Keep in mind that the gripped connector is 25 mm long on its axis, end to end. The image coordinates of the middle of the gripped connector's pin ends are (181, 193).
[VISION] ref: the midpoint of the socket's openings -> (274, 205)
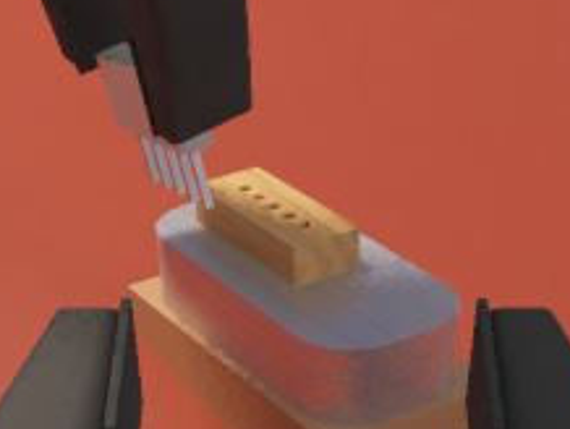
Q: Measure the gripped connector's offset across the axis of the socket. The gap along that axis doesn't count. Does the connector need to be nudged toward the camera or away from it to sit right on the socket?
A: Away from it

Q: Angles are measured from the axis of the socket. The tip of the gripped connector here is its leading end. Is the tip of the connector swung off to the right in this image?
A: Yes.

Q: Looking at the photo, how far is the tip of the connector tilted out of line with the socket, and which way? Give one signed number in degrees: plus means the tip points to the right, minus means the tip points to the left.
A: 11°

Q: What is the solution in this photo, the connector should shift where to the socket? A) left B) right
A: B

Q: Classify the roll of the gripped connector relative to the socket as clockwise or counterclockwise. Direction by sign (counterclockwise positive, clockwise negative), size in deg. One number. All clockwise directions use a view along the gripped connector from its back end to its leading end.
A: -1

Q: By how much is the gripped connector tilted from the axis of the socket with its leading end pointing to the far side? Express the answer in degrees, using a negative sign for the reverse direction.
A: -1
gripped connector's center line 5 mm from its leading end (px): (173, 167)
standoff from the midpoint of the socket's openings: 6.1 mm
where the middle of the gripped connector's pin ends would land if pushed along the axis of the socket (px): (183, 224)
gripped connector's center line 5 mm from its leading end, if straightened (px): (179, 167)
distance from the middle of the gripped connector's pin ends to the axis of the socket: 18.0 mm
